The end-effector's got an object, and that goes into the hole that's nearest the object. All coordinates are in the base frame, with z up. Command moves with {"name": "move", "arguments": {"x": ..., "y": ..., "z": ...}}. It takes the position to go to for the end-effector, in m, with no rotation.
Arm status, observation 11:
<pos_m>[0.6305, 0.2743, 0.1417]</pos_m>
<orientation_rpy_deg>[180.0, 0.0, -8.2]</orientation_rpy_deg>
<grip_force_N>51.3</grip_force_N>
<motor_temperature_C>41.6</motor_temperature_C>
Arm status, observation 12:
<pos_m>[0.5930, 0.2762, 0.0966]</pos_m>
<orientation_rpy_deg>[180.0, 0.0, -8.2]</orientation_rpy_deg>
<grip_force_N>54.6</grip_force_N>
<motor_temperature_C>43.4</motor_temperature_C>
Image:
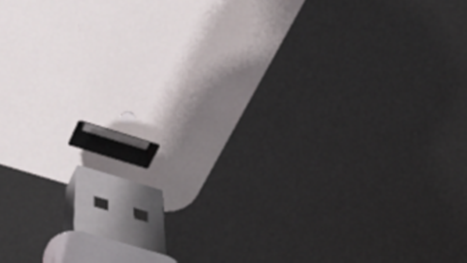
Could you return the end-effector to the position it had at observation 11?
{"name": "move", "arguments": {"x": 0.6305, "y": 0.2743, "z": 0.1417}}
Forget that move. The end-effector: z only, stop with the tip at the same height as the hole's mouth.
{"name": "move", "arguments": {"x": 0.5930, "y": 0.2762, "z": 0.0882}}
